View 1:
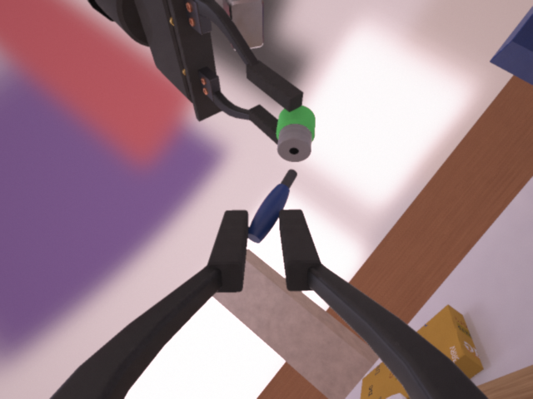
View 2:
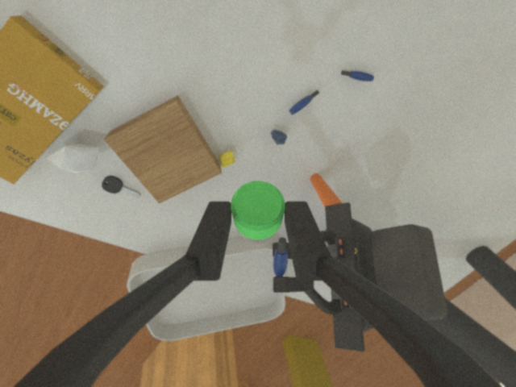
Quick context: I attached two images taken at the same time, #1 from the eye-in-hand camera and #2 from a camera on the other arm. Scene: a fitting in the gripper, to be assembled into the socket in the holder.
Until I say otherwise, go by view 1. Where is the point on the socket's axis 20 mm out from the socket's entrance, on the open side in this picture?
(291,183)
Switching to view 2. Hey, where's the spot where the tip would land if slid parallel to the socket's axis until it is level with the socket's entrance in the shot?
(287,224)
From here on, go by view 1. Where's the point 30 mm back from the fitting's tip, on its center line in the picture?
(257,231)
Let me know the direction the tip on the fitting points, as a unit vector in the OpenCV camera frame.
[0.45, -0.73, 0.51]
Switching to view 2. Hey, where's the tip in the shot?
(282,240)
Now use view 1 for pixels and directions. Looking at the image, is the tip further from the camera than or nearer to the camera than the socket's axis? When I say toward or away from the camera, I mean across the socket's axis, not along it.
Nearer
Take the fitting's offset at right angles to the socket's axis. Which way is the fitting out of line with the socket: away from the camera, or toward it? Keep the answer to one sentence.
It is out of line toward the camera.
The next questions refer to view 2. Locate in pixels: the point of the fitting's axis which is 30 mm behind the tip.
(279,270)
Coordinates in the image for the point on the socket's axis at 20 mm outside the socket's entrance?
(258,238)
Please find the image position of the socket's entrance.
(258,225)
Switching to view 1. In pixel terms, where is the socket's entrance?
(294,151)
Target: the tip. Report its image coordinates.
(292,172)
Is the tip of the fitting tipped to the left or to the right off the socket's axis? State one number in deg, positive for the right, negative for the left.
20.1
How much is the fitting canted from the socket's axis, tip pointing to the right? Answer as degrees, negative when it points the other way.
20.1
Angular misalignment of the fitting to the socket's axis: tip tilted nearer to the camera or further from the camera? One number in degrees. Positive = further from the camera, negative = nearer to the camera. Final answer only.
0.4
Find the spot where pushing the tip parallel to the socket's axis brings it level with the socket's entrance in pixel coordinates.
(296,131)
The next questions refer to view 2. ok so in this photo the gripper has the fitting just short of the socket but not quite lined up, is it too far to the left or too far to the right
too far to the right
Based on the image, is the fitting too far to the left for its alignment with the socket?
No
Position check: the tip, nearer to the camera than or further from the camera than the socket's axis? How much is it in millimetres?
Further, 2.1 mm
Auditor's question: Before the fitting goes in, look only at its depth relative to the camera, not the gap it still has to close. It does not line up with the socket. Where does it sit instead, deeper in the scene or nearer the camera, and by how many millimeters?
Deeper in the scene, 2.1 mm
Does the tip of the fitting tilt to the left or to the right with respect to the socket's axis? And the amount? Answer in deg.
Left, 3.1°
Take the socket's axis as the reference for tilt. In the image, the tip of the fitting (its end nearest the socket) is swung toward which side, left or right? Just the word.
left
